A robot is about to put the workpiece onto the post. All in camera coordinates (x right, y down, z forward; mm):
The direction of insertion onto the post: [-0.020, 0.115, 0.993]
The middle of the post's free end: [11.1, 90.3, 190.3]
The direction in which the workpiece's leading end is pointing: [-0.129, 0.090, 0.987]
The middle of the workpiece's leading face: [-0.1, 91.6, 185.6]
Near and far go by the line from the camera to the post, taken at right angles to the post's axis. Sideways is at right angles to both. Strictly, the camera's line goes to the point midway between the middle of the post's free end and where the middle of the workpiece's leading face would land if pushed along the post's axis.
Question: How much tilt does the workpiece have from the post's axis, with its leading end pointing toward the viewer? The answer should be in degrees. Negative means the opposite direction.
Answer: 2.2
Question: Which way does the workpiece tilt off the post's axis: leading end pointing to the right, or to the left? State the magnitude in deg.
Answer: left, 6.1 degrees
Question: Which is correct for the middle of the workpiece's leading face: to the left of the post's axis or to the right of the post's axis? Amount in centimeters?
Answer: left, 1.1 cm
